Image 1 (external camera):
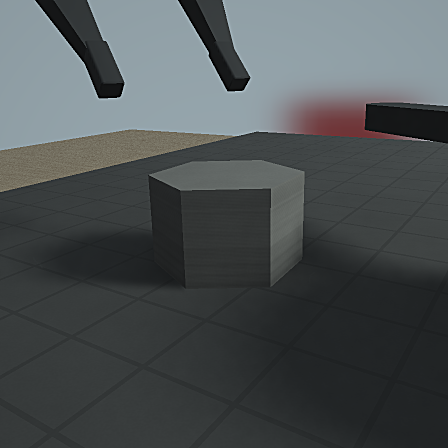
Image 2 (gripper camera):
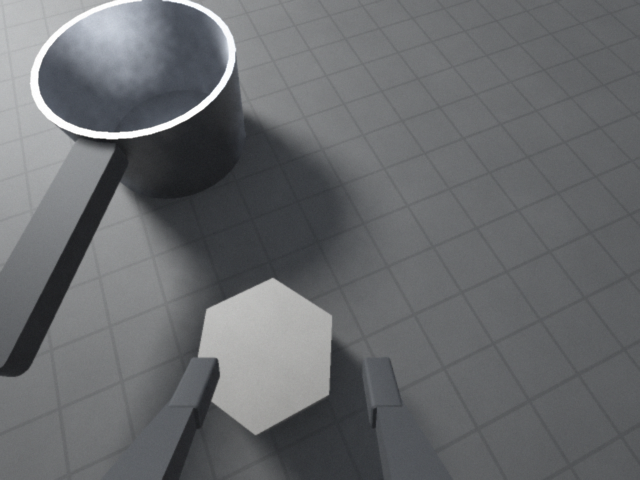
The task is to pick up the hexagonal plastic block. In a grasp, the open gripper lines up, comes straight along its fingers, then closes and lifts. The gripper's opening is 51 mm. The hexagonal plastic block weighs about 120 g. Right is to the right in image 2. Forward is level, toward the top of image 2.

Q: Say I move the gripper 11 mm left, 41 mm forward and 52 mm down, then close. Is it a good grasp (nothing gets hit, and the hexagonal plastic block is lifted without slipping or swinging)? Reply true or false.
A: false

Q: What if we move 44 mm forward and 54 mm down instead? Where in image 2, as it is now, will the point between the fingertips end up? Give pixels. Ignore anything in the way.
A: (300, 292)

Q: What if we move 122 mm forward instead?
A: (299, 108)
